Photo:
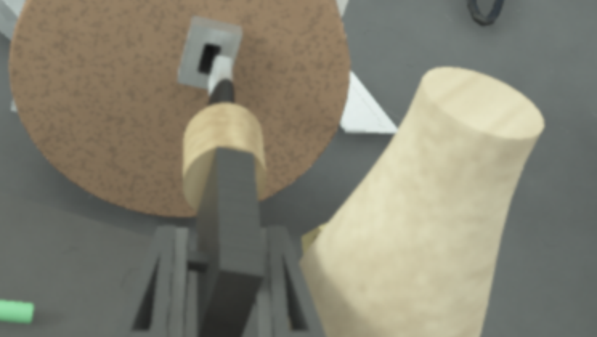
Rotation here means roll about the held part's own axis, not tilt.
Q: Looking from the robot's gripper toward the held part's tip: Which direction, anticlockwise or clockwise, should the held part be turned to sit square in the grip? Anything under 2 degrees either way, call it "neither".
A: anticlockwise
